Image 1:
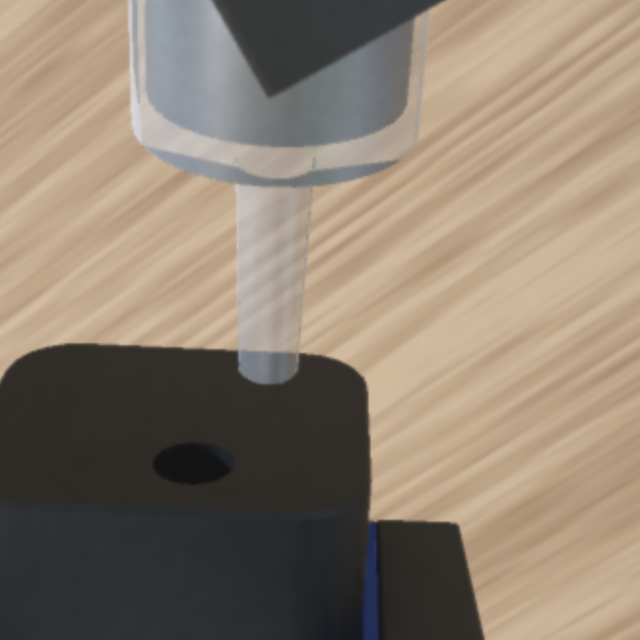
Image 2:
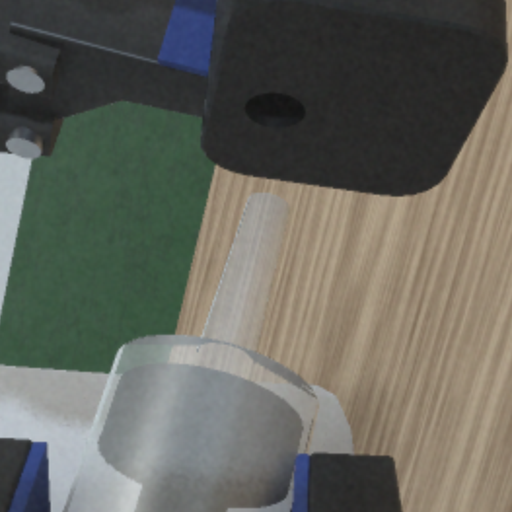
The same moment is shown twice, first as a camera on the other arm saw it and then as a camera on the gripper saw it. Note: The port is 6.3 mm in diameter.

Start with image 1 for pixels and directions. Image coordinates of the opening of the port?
(193, 462)
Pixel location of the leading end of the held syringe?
(268, 366)
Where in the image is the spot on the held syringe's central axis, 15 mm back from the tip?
(274, 192)
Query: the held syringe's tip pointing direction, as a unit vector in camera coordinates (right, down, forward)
[-0.06, 0.89, 0.46]
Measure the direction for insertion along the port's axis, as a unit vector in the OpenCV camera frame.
[-0.06, 0.95, 0.30]
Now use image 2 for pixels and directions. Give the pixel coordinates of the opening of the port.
(275, 110)
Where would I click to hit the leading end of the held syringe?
(268, 204)
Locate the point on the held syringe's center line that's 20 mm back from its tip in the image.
(218, 380)
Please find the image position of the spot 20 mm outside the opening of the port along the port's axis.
(260, 284)
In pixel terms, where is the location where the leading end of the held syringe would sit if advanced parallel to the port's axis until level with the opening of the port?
(274, 139)
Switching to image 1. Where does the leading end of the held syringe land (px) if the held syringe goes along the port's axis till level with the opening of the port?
(264, 460)
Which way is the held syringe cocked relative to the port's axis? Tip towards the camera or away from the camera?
Away
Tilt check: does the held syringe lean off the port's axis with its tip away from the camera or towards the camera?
Away
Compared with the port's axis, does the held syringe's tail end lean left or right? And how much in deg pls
0 deg
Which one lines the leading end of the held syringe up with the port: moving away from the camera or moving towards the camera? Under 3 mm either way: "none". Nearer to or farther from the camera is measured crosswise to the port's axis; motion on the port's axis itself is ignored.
none
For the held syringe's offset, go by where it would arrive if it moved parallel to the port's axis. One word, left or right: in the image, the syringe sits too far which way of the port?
right
